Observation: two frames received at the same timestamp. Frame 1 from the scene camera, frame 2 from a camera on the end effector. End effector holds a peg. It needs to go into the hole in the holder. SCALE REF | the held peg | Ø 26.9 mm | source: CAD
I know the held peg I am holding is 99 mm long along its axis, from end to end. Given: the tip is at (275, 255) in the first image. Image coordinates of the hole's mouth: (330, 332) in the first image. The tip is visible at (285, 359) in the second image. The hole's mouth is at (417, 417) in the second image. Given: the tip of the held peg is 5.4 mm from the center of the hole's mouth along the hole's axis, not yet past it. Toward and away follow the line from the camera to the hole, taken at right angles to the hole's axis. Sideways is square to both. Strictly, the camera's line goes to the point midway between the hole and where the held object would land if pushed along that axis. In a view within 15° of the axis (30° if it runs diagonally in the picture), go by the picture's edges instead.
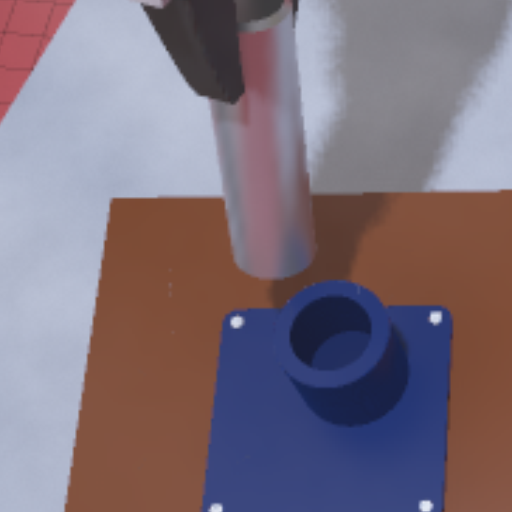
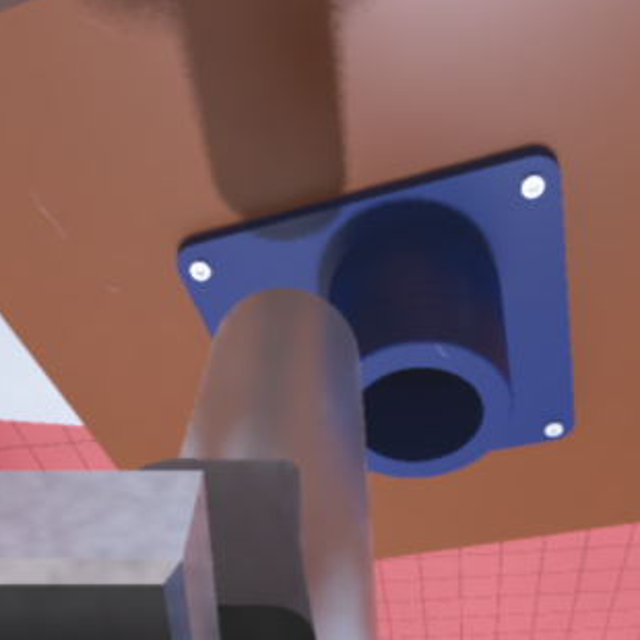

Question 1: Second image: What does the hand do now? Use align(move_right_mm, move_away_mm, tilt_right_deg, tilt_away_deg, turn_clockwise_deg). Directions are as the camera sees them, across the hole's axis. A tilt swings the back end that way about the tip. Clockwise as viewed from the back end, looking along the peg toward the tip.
align(25.6, 19.9, -2, 21, 0)

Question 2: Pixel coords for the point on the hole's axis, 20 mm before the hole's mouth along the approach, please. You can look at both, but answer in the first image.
(316, 306)

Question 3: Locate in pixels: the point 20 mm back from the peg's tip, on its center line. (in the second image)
(280, 406)

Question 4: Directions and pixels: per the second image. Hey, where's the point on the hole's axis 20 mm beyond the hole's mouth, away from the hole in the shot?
(419, 494)

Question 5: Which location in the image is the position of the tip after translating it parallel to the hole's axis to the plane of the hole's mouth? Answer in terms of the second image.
(287, 339)

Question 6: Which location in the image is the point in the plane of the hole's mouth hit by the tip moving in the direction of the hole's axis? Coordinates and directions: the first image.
(279, 262)
